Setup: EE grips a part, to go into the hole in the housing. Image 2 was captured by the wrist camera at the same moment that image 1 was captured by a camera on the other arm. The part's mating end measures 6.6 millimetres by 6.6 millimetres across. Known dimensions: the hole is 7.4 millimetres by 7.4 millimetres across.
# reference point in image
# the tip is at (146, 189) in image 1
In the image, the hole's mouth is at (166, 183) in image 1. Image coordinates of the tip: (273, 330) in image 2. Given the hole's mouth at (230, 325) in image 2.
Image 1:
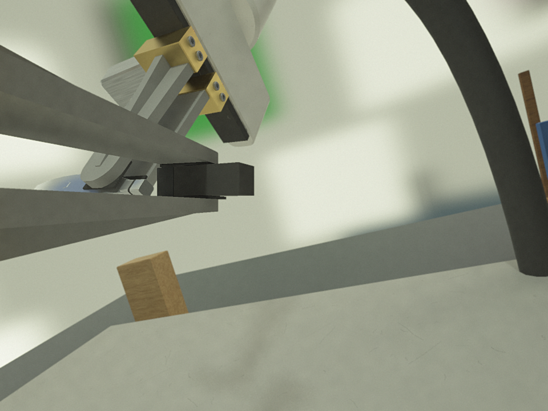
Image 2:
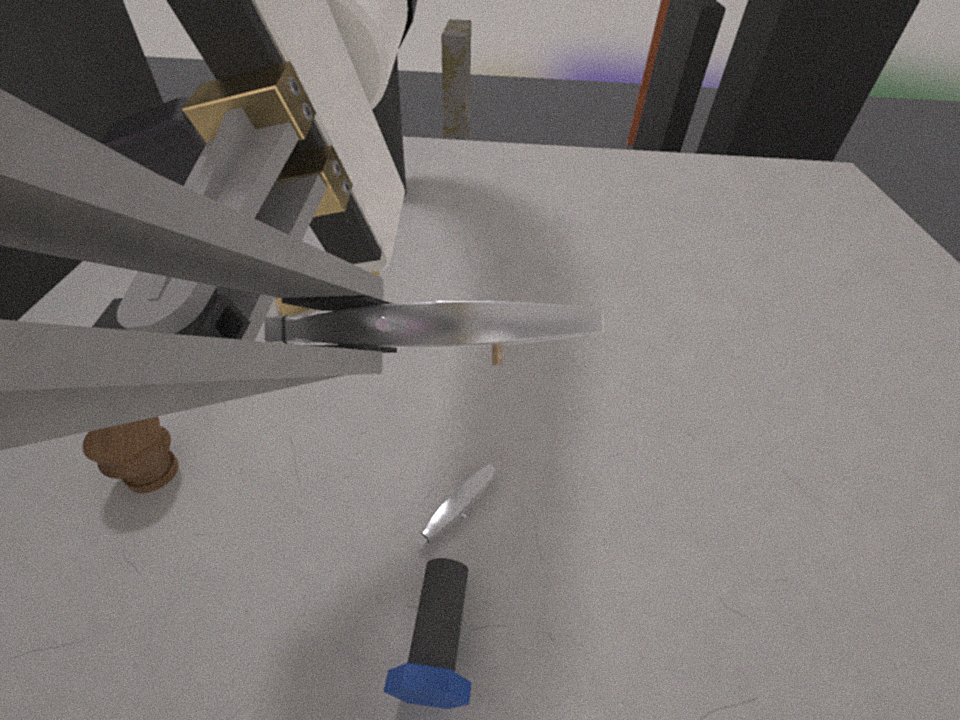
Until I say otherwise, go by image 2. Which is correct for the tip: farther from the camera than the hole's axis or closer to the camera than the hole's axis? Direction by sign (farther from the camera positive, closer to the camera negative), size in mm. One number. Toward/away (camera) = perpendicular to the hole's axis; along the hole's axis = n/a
1.6
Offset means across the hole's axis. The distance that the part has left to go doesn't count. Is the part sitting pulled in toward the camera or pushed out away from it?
Pushed out away from the camera, 1.6 mm.
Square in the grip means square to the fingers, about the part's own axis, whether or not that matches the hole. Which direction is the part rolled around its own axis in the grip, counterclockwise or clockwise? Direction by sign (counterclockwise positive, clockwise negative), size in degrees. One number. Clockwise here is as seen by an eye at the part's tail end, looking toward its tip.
2
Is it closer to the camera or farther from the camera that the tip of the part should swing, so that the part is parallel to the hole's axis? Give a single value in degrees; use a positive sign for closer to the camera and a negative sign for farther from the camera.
0
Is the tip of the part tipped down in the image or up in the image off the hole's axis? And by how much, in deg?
Down, 1°
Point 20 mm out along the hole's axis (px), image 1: (131, 184)
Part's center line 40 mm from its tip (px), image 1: (84, 190)
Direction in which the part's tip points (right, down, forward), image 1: [0.92, 0.00, -0.40]
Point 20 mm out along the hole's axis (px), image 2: (298, 324)
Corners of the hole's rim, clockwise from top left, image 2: (227, 304), (245, 323), (232, 345), (213, 327)
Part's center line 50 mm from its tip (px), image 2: (468, 324)
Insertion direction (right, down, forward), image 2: [-0.96, -0.01, 0.29]
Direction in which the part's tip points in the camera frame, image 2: [-0.96, 0.01, 0.28]
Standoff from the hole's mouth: 11.5 mm
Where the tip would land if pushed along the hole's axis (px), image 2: (235, 331)
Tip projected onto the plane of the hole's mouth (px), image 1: (167, 188)
